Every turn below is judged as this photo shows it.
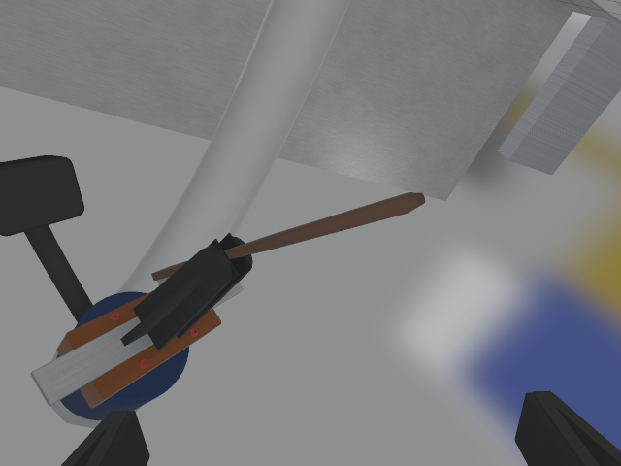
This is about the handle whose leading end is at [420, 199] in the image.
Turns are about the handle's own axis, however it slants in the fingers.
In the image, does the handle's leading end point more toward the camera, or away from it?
Toward
